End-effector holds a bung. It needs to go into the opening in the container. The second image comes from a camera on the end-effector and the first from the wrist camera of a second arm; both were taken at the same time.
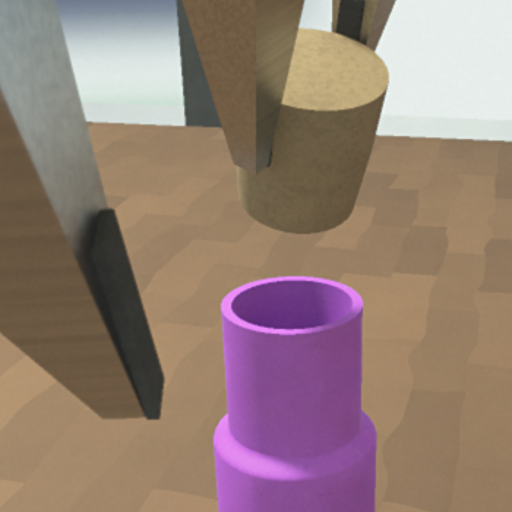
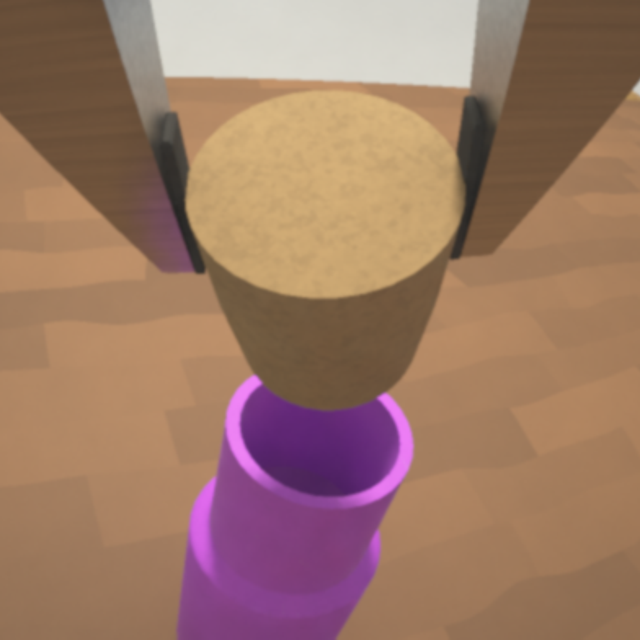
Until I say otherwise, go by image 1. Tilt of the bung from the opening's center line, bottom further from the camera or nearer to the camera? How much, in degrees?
Further, 21°

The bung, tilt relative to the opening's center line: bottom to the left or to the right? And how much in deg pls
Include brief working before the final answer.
Bottom at (296, 196)
30 mm back along its center line: (311, 67)
If it were straight, that would be at (293, 48)
The difference has a component of 17.1 px to the right
At about 5.25 px/mm, that's 17.1 / 5.25 = 3.3 mm
Its top leans asin(3.3 / 30) = 6° that way, so its bottom points to the left
Answer: Left, 6°

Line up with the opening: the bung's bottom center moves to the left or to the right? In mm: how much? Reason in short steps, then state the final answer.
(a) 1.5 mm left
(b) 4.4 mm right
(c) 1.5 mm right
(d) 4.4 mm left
Bottom at (296, 196), opening at (292, 303)
Gap along the axis ≈ 27.5 mm
Pushed straight in, it lands at (299, 315)
Its miss has a component of 6.8 px to the right
Scale that way ≈ 4.43 px/mm
Offset = 6.8 / 4.43 = 1.5 mm
Answer: a

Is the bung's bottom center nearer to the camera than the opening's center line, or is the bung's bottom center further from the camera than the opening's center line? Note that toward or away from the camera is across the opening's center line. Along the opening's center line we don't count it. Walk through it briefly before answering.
Image 1: bottom at (296, 196), opening at (292, 303)
Image 2: bottom at (329, 329), opening at (321, 429)
Let g be the gap along the axis, d the offset away from image 1's camera, and s the offset to the right in image 1
s ≈ 1.5 mm
In image 1 it looks 22.4 mm out along the axis: 0.91 g + 0.41 d = 22.4
In image 2 it looks -3.1 mm across the axis (right is positive): 0.65 d + 0.76 s = -3.1
Solving: g = 27.6 mm, d = -6.5 mm
Answer: Nearer
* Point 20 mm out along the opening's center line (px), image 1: (290, 220)
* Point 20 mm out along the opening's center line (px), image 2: (347, 347)
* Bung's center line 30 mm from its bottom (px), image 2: (324, 181)
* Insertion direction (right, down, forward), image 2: [-0.19, 0.84, 0.51]
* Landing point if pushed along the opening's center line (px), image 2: (294, 450)

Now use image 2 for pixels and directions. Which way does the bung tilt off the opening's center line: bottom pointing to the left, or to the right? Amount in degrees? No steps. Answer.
Right, 9°

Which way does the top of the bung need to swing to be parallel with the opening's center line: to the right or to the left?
Right
